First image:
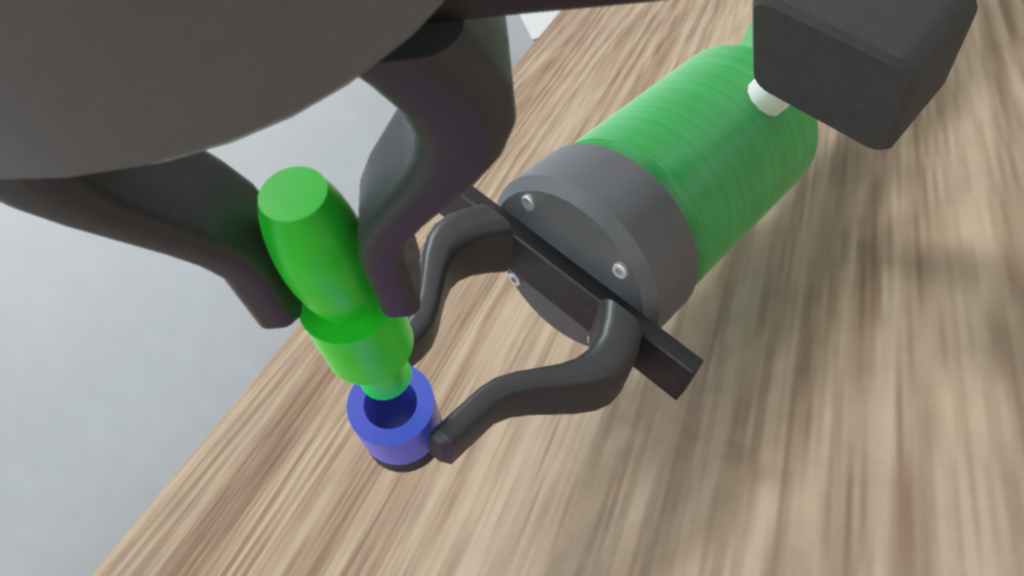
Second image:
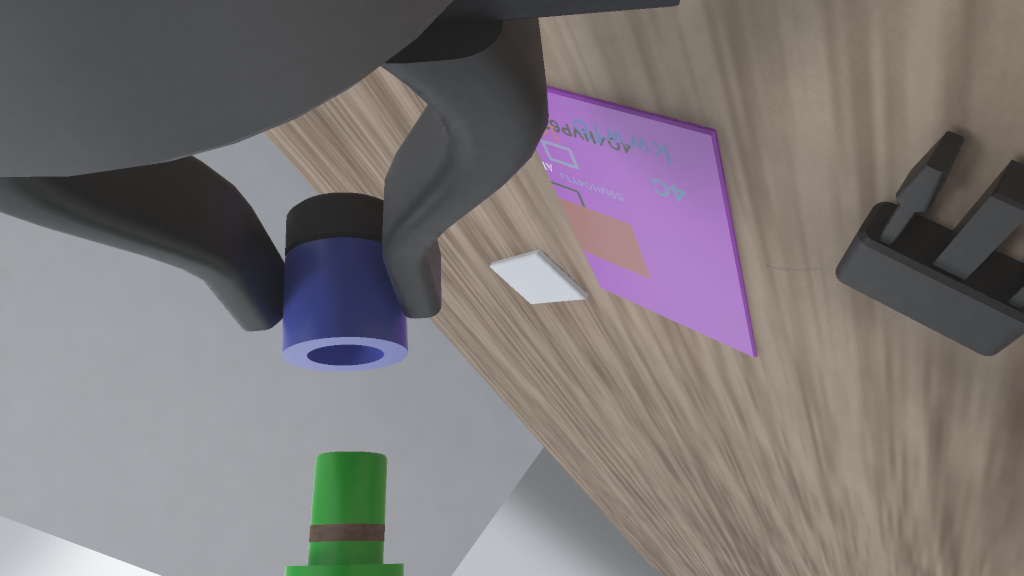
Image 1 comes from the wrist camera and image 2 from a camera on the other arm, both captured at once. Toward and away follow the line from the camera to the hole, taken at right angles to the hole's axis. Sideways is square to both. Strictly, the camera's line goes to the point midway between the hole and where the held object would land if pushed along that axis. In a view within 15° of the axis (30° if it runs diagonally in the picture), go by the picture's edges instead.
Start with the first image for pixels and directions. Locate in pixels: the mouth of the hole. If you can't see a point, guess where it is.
(390, 403)
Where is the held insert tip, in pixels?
(386, 376)
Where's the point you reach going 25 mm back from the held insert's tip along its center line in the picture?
(359, 324)
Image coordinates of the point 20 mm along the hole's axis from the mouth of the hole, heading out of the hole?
(375, 372)
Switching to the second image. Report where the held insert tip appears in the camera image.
(352, 456)
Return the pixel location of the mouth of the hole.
(346, 355)
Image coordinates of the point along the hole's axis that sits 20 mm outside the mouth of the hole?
(345, 473)
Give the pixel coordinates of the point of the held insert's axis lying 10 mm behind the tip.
(348, 520)
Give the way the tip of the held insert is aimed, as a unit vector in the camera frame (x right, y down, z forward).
[-0.02, -0.94, 0.35]
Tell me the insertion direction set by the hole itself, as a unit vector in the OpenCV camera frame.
[-0.08, -0.93, 0.35]
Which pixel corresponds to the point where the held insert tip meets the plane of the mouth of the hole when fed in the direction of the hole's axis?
(351, 352)
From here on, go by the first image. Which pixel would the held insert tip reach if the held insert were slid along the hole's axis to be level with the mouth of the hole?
(398, 402)
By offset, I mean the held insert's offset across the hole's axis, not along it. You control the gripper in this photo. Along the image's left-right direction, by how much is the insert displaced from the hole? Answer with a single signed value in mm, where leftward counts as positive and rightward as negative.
-2 mm
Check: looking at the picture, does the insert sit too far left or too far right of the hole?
Too far right
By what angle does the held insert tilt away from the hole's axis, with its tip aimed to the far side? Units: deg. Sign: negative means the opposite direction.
-3
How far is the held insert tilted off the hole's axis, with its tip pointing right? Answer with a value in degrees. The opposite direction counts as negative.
1
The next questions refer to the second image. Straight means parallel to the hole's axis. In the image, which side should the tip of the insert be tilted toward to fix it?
Left
